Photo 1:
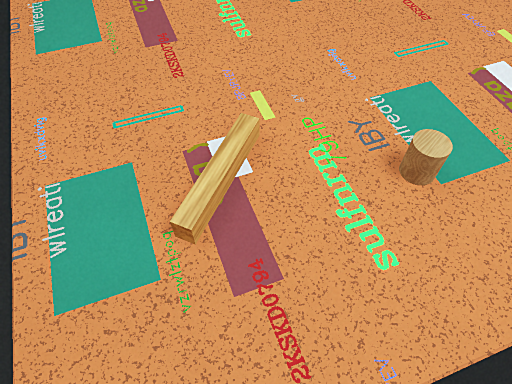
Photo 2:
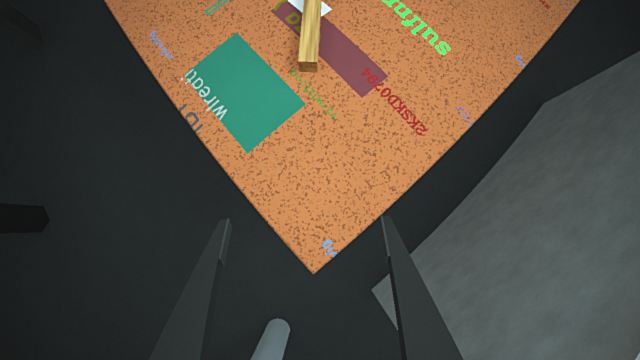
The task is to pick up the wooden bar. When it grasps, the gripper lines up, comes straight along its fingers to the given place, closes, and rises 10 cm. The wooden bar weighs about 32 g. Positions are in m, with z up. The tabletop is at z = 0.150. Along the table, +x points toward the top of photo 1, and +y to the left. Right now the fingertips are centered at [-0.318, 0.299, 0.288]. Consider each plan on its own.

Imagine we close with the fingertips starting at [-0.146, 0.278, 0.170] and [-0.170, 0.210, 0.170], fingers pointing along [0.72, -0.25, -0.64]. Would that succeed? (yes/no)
yes

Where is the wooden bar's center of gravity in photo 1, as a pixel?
[220, 173]

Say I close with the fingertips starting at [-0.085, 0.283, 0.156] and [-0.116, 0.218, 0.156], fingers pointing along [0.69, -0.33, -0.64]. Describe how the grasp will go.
A finger hits the wooden bar on the way in.

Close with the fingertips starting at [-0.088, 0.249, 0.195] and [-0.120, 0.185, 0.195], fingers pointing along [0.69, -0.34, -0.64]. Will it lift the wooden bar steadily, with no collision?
No.

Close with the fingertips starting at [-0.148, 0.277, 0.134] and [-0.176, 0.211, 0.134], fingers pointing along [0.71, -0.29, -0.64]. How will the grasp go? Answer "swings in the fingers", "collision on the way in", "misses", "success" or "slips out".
collision on the way in
